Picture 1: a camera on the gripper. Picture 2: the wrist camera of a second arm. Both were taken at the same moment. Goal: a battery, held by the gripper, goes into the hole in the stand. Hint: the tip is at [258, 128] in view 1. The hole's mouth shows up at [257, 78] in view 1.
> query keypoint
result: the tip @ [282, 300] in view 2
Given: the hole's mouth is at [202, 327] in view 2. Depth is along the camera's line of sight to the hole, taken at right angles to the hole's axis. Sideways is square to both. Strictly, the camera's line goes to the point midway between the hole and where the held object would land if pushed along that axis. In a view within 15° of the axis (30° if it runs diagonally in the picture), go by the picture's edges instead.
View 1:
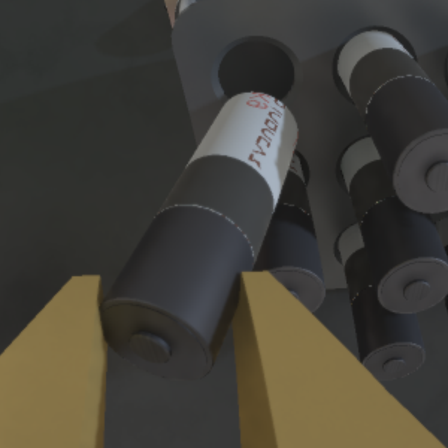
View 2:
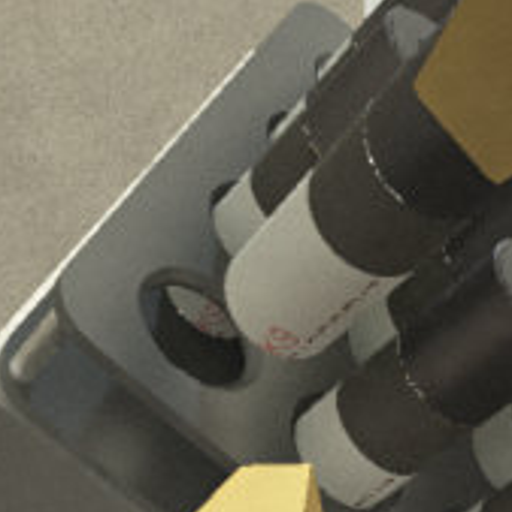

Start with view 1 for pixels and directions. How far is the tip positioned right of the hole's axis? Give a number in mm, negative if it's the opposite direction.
-2

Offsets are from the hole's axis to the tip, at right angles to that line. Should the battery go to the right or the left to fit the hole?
It should go to the right.

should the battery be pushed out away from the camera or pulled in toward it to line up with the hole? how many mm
pulled in toward the camera, 6 mm

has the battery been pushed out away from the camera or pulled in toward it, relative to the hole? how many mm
pushed out away from the camera, 6 mm

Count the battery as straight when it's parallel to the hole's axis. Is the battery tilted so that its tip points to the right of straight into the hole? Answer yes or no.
yes

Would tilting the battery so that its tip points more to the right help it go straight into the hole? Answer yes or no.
no
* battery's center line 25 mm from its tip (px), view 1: [232, 182]
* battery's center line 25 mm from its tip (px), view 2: [354, 229]
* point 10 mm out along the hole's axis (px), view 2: [234, 294]
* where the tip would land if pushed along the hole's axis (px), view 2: [225, 357]
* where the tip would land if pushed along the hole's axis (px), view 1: [253, 98]
